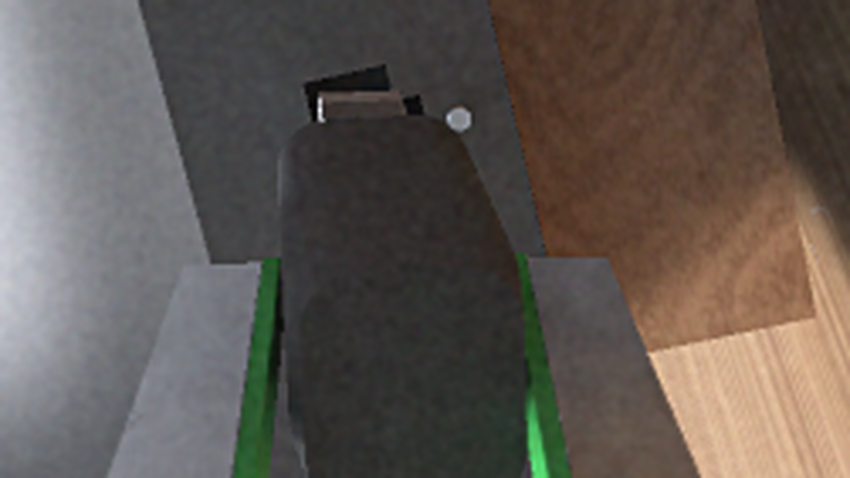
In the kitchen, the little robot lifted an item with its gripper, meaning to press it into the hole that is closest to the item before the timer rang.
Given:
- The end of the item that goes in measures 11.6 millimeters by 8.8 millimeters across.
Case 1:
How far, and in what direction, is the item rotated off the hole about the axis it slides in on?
11 degrees clockwise
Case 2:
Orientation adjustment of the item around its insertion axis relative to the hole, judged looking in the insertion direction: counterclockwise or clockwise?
counterclockwise
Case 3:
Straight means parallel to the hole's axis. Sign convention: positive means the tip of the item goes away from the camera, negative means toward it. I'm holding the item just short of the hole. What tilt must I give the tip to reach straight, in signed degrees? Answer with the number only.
-7
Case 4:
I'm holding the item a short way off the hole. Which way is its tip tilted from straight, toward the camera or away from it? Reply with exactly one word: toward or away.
away
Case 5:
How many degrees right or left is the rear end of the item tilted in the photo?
3° right.
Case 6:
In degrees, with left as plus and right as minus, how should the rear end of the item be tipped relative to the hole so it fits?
+3°
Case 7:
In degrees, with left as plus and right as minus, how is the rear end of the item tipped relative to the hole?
-3°
